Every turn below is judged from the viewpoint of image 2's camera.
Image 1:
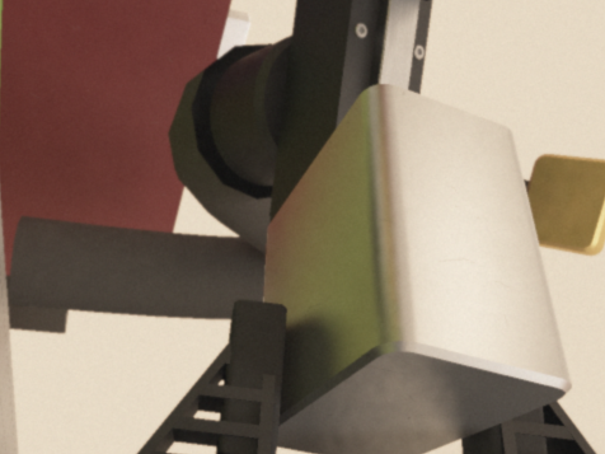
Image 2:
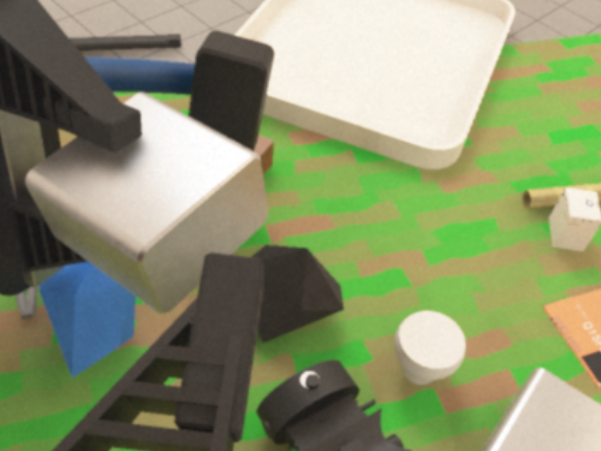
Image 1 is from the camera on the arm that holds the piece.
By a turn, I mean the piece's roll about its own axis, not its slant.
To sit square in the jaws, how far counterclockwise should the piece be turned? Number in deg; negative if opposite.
-15
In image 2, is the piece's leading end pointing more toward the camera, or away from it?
Toward
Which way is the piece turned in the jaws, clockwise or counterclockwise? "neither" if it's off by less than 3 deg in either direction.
Counterclockwise
